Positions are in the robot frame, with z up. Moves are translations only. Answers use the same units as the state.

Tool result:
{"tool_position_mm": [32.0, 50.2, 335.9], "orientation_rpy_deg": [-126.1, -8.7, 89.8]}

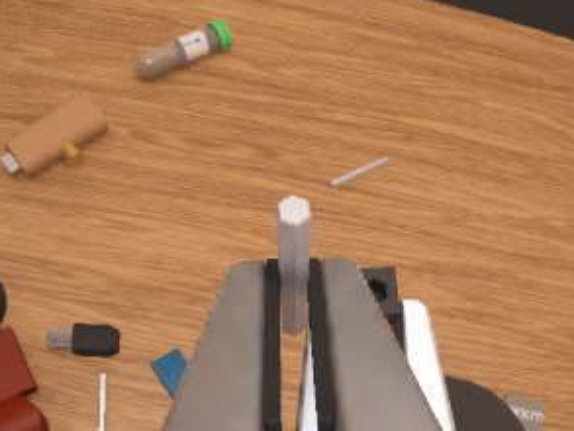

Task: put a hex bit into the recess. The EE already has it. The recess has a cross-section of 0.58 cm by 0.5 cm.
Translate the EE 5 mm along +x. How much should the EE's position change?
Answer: [5.0, 0.0, 0.0]
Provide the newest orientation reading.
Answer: [-126.1, -8.7, 89.8]
